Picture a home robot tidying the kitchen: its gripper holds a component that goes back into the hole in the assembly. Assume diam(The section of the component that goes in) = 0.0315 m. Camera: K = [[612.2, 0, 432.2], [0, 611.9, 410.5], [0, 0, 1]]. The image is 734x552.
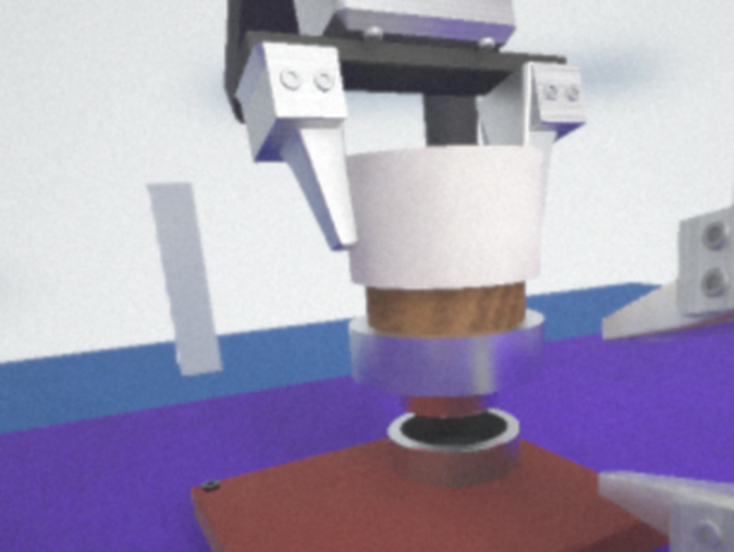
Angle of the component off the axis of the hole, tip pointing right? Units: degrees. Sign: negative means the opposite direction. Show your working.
Tip at (448, 401)
50 mm back along its center line: (443, 236)
If it were straight, that would be at (441, 236)
The difference has a component of 1.5 px right
At about 3.48 px/mm, that's 1.5 / 3.48 = 0.4 mm
Its rear end leans asin(0.4 / 50) = 0° that way
Final answer: 0
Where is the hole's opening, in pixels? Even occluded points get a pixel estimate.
(453, 425)
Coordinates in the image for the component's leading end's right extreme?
(496, 400)
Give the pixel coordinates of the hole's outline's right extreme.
(508, 423)
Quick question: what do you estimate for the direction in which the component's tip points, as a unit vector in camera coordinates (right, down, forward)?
[0.04, 0.95, 0.32]
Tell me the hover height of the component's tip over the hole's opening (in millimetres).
9.3 mm
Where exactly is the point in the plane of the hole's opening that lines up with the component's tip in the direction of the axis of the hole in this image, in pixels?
(449, 429)
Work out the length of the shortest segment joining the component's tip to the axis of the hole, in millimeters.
3.8 mm
